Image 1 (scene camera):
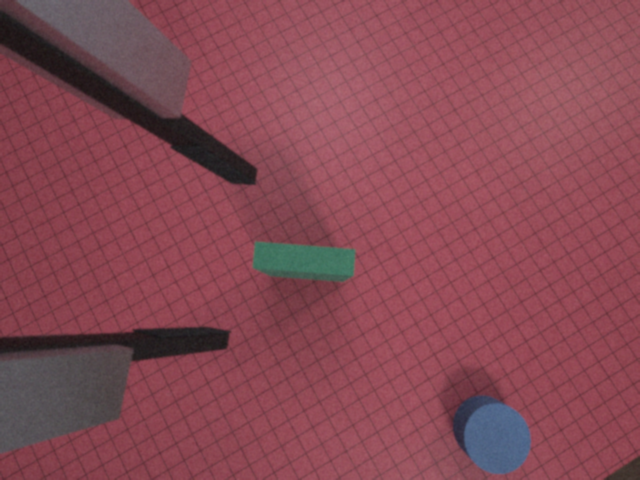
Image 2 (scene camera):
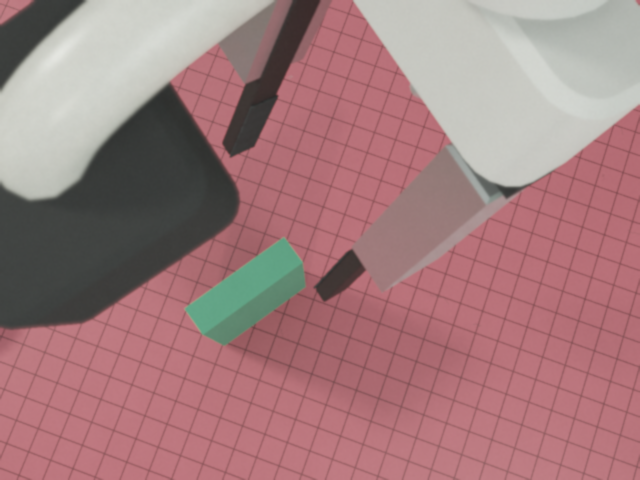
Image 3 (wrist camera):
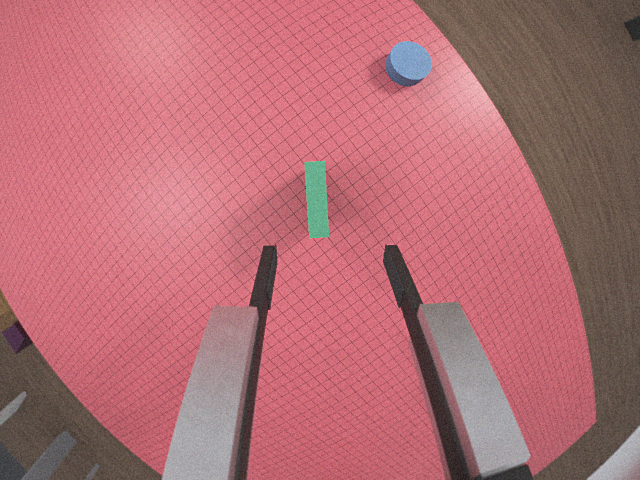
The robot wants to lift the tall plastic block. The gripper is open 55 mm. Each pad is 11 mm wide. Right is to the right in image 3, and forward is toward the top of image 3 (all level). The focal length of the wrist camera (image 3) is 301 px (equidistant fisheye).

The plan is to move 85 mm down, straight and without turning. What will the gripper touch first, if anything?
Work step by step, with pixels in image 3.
Path of the gripper's tip: (331, 253) to (324, 229)
Height above the table: 121 mm to 36 mm
Nothing is in the way.
Answer: Nothing

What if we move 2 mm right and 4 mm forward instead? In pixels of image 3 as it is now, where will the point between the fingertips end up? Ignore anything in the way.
(335, 244)

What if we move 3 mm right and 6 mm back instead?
(337, 265)

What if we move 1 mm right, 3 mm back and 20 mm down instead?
(331, 251)

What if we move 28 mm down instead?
(328, 243)
